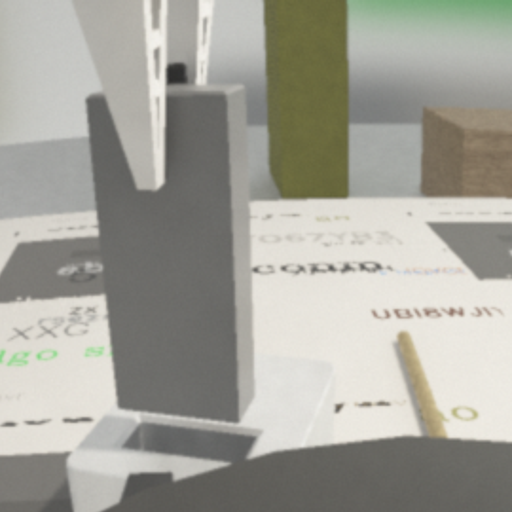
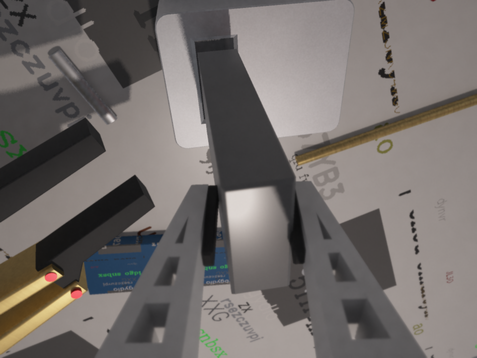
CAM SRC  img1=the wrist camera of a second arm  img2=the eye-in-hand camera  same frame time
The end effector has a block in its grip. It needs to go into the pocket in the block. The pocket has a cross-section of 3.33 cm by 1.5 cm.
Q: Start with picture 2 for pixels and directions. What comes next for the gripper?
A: It's lined up and straight, so guide it straight in.
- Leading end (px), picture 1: [186, 404]
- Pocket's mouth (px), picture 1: [188, 438]
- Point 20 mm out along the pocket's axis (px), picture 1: [183, 369]
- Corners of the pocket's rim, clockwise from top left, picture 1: [140, 417], [257, 431], [241, 461], [118, 444]
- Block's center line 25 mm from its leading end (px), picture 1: [180, 314]
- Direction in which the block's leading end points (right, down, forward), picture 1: [0.06, 0.85, 0.53]
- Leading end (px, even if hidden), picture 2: [220, 92]
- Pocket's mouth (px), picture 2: [218, 82]
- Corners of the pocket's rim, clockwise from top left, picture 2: [194, 42], [233, 38], [238, 117], [204, 120]
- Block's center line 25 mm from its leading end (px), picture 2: [228, 122]
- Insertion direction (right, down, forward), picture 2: [-0.15, -0.59, 0.79]
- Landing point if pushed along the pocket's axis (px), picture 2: [217, 82]
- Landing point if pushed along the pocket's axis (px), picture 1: [188, 438]
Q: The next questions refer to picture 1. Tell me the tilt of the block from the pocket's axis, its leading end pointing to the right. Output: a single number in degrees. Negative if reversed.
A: 0
